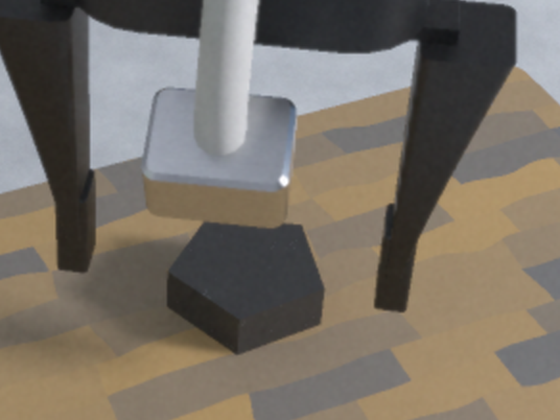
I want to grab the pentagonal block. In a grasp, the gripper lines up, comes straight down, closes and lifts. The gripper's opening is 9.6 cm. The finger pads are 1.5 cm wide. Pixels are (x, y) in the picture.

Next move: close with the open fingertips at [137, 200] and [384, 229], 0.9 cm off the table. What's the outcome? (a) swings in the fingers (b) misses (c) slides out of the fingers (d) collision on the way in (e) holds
b
